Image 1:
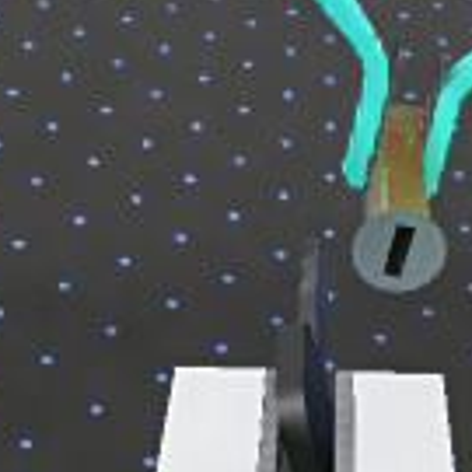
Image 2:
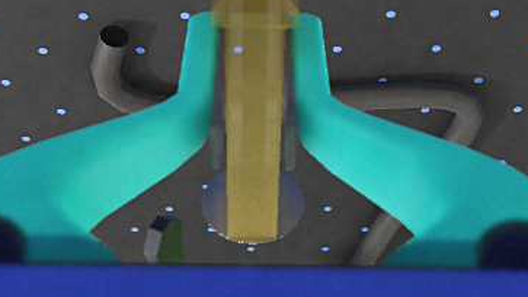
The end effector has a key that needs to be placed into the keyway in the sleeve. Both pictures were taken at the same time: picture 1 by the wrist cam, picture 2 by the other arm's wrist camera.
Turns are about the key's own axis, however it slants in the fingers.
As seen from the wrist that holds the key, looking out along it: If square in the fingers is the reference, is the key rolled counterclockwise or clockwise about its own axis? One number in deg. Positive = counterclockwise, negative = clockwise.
14
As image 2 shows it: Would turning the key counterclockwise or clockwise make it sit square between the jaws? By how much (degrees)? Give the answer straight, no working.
14° counterclockwise
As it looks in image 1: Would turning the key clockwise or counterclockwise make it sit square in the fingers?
clockwise
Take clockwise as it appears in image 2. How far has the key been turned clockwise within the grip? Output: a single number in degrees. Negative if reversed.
14
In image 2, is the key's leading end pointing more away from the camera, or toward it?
toward
